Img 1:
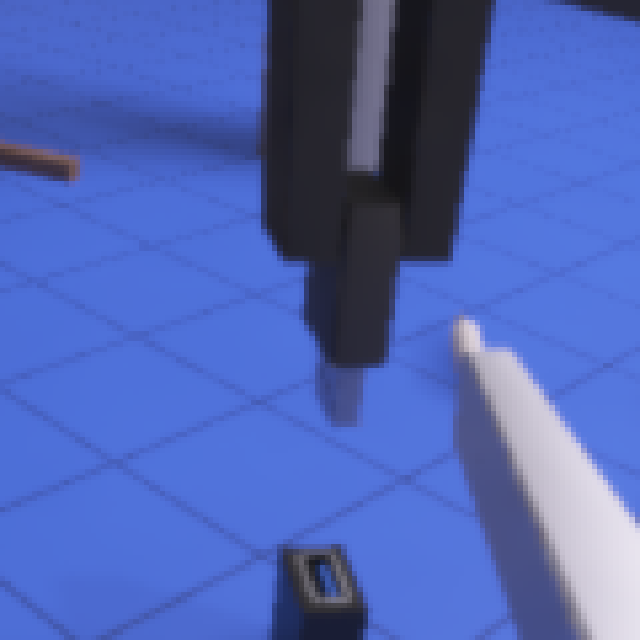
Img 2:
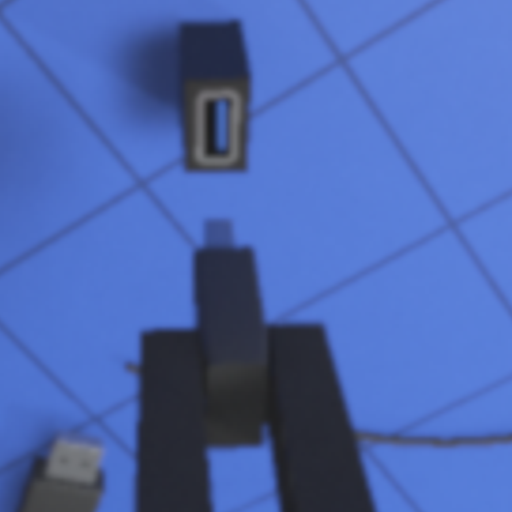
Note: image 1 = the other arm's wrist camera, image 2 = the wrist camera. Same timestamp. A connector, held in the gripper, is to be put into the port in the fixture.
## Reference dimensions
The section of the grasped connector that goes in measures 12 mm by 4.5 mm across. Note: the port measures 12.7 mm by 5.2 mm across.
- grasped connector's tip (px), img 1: [335, 409]
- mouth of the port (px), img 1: [323, 576]
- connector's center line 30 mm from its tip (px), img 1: [354, 234]
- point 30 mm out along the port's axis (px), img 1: [342, 428]
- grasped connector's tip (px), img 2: [218, 248]
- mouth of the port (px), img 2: [217, 128]
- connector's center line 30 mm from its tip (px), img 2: [232, 370]
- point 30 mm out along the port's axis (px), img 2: [229, 221]
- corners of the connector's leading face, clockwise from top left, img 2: [203, 218], [232, 216], [231, 277], [204, 279]
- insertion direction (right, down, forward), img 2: [-0.01, -0.63, 0.77]
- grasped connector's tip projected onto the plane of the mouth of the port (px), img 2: [205, 138]
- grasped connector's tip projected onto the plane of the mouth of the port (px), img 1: [313, 584]
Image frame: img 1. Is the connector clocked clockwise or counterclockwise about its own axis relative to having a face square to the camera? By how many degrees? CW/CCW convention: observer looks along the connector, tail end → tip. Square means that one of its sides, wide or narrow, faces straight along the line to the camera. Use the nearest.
Hard to tell from this view: somewhere between 0° and 32° counterclockwise. A closer look or another angle would help.
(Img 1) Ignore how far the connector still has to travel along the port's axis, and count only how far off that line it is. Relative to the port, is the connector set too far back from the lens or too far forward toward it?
Too far forward toward the lens, 2.6 mm.
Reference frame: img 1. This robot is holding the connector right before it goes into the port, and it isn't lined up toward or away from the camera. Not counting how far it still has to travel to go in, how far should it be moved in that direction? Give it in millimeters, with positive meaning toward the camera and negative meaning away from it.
-2.6 mm
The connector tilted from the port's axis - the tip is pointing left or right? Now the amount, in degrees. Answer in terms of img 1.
0°
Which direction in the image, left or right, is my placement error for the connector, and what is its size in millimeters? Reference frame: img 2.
Left, 2.5 mm
